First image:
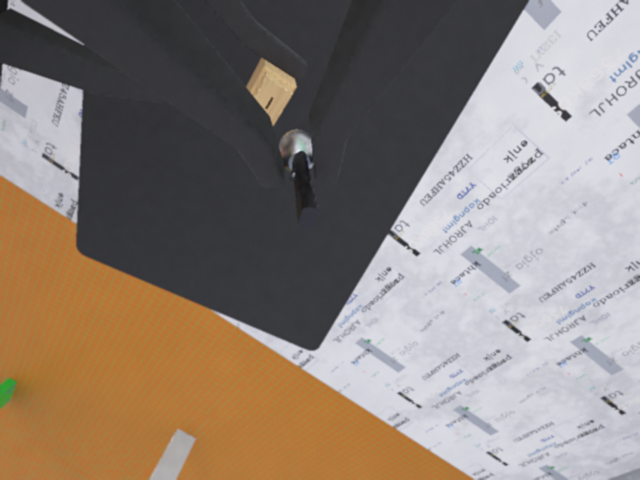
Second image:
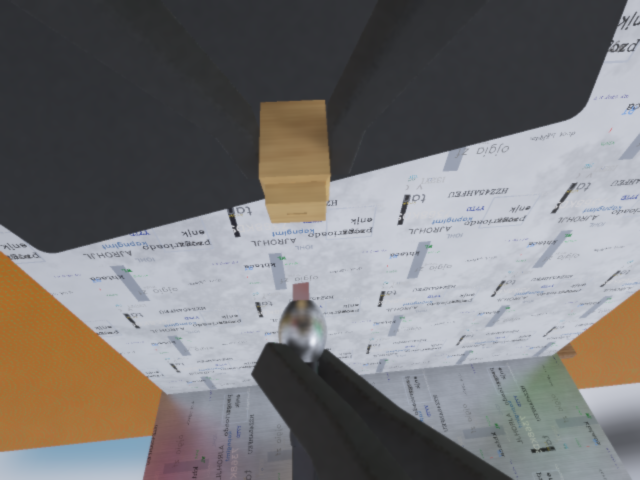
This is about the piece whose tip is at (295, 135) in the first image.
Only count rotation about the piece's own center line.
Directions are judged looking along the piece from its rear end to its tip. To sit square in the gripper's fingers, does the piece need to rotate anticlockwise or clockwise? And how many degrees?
20° anticlockwise
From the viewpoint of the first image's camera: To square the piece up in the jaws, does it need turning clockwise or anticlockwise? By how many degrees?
20° anticlockwise
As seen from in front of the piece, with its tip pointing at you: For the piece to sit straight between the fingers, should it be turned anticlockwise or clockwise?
clockwise
